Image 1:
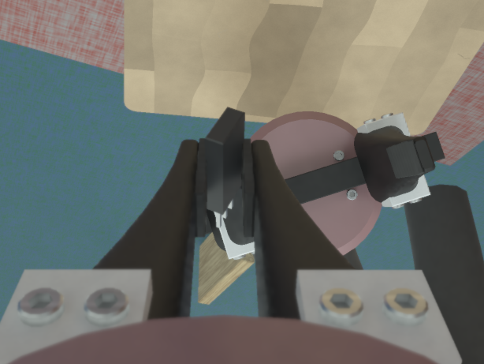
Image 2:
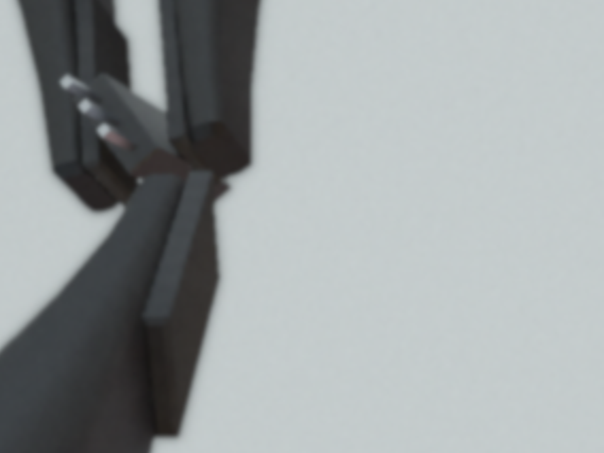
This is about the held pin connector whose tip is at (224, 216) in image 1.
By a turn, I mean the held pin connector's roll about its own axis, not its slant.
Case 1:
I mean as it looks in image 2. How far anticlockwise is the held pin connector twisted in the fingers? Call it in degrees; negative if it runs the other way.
25.6
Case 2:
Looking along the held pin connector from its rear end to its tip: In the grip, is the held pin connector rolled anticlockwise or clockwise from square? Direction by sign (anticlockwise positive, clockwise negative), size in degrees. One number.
-25.6
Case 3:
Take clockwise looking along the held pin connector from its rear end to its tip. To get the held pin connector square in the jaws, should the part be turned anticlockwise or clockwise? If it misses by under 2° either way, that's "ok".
Anticlockwise
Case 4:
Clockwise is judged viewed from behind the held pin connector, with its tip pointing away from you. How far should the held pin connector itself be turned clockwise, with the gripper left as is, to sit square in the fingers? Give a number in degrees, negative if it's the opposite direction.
-25.6
